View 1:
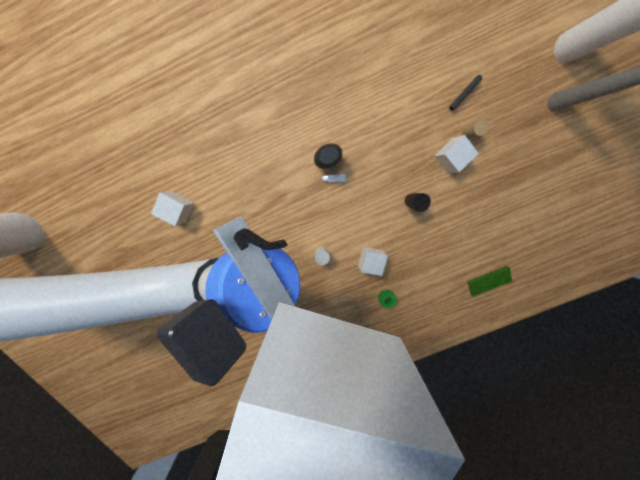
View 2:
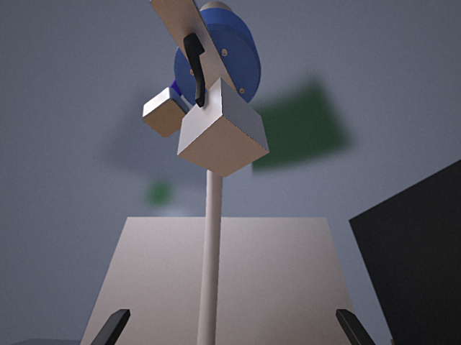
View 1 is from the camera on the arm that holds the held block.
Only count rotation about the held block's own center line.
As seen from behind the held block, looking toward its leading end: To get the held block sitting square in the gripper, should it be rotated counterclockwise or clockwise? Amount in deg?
18° counterclockwise
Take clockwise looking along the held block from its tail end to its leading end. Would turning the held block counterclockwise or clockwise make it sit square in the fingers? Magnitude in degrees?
18° counterclockwise
